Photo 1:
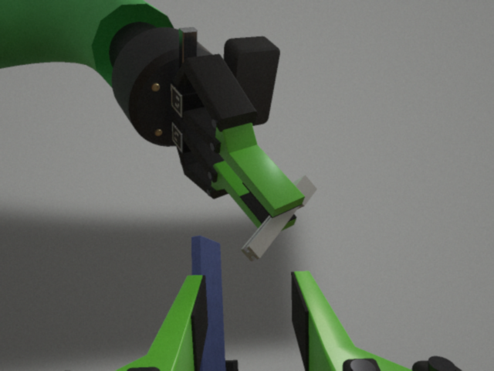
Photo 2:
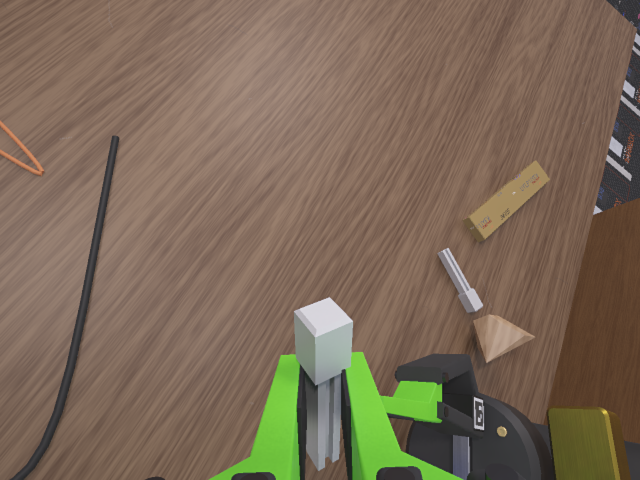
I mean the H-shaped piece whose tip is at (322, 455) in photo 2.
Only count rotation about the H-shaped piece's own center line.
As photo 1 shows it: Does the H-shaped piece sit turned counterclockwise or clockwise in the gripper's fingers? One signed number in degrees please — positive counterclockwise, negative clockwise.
-29

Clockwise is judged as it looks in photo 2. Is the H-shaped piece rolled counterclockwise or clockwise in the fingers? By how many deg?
Counterclockwise, 29°

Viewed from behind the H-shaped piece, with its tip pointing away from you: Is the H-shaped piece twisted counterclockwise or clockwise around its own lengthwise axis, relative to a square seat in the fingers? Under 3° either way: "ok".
Counterclockwise

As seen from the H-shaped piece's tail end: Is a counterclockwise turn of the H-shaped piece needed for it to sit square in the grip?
No
